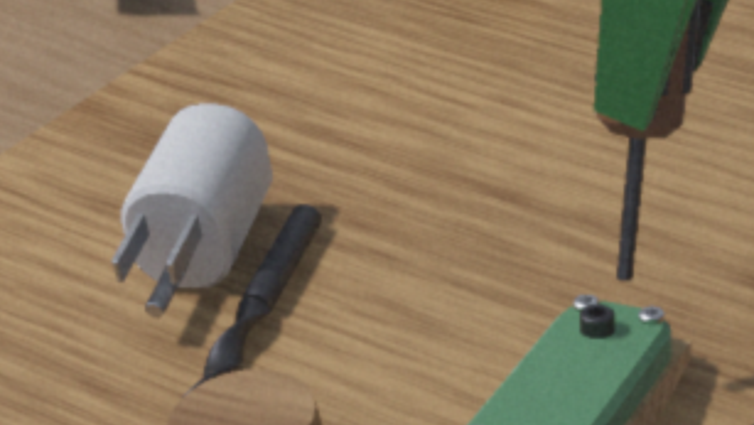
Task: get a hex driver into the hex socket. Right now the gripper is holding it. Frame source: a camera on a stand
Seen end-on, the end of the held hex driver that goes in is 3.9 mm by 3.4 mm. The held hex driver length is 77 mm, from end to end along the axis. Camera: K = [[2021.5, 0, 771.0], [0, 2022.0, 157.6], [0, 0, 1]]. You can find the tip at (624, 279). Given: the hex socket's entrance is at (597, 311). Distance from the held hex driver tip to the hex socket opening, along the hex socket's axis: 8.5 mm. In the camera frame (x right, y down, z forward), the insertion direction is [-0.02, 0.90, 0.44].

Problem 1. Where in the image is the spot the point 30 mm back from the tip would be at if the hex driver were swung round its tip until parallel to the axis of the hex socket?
(623, 155)

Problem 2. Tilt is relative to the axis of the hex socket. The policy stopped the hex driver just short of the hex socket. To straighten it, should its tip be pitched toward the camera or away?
Its tip should be pitched away from the camera.

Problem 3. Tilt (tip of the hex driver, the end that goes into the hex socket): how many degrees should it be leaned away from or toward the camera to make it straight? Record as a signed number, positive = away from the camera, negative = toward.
15°

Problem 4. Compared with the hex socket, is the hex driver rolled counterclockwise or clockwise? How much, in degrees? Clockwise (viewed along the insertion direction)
Can't tell exactly from this view: somewhere between 20 degrees clockwise and 44 degrees counterclockwise. I'd look again from closer, or from another side.
